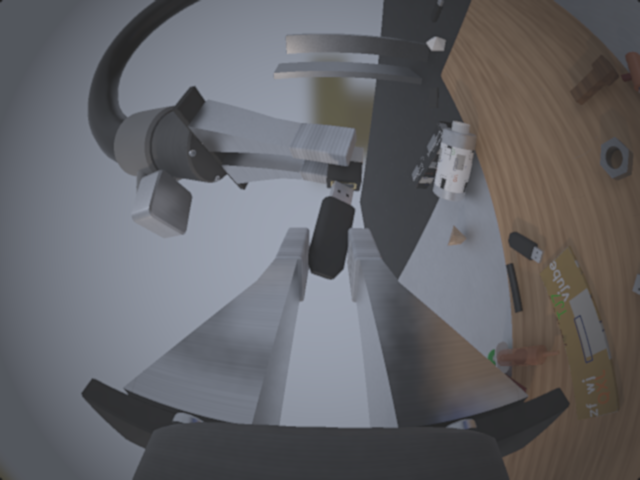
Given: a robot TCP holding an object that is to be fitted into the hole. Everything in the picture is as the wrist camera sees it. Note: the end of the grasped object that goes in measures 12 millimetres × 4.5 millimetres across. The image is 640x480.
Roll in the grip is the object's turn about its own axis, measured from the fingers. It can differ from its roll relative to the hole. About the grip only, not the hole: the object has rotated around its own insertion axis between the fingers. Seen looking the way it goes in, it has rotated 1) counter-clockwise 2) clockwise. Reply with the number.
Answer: 2
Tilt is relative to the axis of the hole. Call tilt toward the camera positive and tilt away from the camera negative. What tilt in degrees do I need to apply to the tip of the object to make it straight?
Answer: +8°
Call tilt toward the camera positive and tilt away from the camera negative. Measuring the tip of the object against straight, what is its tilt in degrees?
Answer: -8°
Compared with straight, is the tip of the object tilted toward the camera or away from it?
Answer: The tip is tilted 8° away from the camera.
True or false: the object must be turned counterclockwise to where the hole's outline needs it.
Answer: True
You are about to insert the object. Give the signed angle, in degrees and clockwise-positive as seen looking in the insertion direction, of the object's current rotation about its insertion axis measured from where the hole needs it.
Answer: +25°
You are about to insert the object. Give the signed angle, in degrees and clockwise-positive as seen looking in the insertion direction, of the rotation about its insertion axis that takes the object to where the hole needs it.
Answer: -25°
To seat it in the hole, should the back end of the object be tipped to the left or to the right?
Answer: right
